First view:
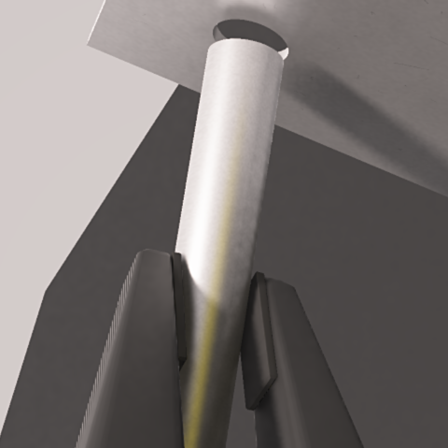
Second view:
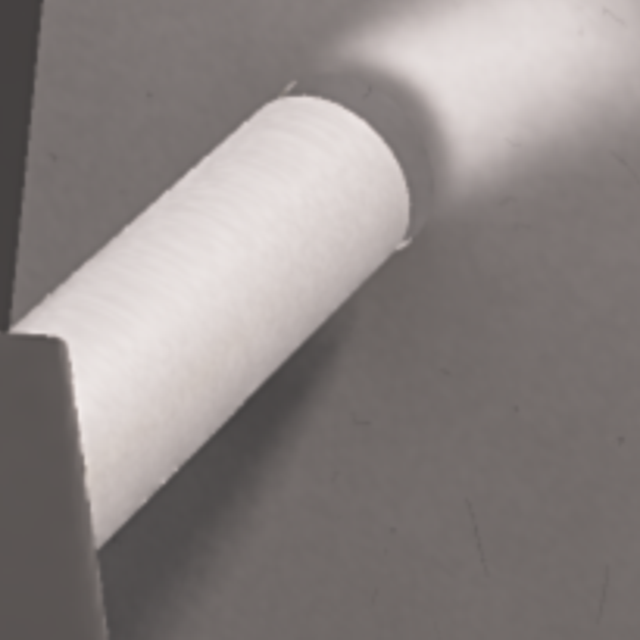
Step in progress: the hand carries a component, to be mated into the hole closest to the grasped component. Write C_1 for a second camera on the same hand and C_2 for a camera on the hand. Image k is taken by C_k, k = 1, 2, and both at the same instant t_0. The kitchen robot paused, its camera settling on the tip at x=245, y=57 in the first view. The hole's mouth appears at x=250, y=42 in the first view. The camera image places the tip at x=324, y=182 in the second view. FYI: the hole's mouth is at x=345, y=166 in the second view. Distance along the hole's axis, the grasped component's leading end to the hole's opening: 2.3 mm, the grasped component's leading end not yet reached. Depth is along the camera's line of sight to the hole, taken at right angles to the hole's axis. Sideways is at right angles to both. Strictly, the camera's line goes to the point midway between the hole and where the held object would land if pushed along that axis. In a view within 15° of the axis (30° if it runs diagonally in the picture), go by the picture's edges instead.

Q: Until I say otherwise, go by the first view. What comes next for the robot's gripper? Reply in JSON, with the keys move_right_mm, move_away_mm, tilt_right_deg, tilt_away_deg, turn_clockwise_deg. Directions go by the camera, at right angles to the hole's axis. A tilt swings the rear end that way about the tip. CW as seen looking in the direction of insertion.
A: {"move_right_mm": 0.0, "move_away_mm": 0.0, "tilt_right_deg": -7, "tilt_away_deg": -2, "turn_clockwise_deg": 0}
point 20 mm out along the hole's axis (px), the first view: x=209, y=181
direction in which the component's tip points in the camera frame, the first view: [0.15, -0.98, 0.15]
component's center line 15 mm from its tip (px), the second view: x=168, y=328
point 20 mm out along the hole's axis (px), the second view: x=144, y=321
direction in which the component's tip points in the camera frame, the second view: [0.56, -0.39, 0.73]
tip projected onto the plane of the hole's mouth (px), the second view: x=345, y=166
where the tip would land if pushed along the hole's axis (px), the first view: x=250, y=42
